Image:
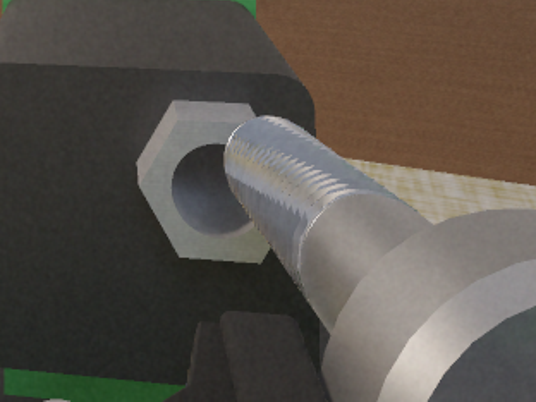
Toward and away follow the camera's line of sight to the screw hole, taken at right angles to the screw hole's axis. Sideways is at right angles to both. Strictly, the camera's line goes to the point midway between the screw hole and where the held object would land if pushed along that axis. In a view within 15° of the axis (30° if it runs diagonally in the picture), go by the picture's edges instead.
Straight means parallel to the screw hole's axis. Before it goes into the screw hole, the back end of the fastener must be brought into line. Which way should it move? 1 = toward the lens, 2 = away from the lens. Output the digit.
2

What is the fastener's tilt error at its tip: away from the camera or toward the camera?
The tip is off by 9° away from the camera.

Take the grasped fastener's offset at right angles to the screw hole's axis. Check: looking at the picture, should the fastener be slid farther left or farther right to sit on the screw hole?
Farther left

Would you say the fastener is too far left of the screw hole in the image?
No

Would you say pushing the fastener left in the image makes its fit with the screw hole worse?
No

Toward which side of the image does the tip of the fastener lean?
Left

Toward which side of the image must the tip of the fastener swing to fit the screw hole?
Right

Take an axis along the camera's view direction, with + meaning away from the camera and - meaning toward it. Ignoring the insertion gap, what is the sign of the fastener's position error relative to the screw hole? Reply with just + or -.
-

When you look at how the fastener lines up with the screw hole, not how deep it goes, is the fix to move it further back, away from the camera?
Yes

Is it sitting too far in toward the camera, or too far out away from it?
Too far in toward the camera
